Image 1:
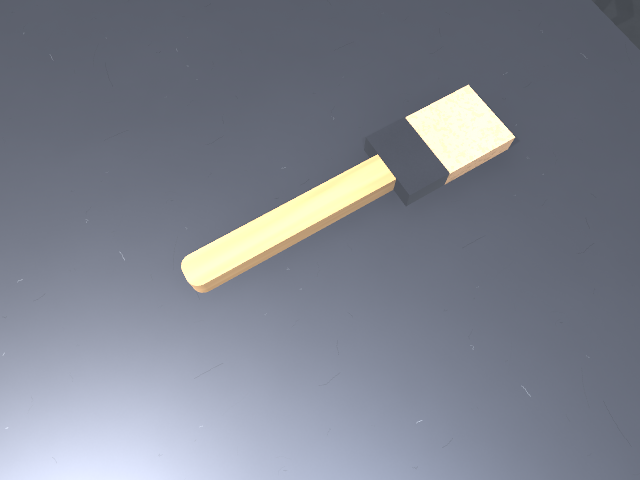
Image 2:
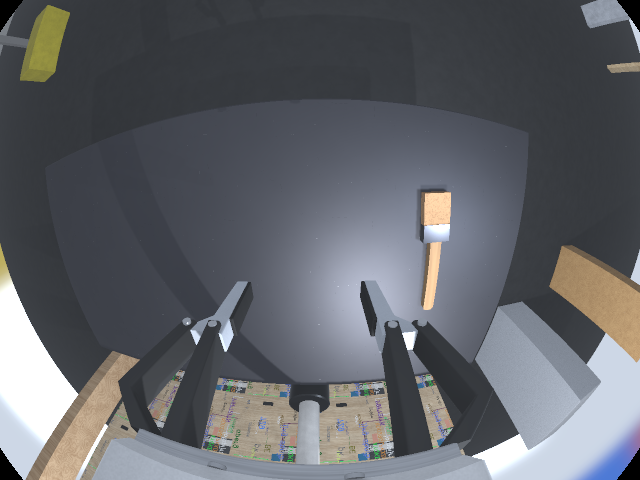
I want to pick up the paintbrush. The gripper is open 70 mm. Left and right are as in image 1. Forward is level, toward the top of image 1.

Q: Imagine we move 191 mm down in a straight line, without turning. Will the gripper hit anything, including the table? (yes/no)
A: yes
